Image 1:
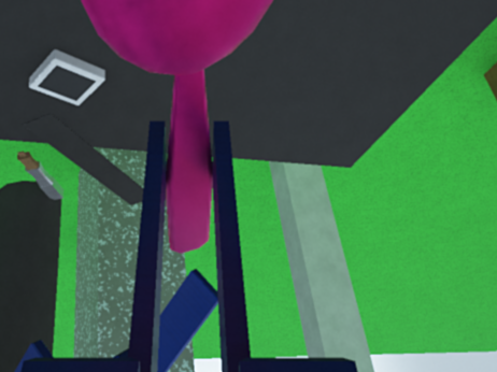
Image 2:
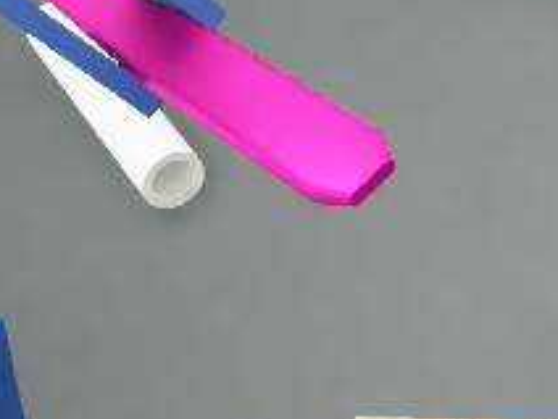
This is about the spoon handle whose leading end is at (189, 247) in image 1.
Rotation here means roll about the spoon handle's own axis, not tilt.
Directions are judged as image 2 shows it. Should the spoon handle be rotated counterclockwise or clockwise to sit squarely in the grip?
Counterclockwise
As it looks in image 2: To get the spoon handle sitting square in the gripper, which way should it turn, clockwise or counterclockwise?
Counterclockwise
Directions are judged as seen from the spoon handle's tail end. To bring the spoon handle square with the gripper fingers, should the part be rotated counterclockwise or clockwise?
Clockwise
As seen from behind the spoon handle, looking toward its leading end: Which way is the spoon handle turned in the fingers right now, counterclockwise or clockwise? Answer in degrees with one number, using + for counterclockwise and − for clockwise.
17
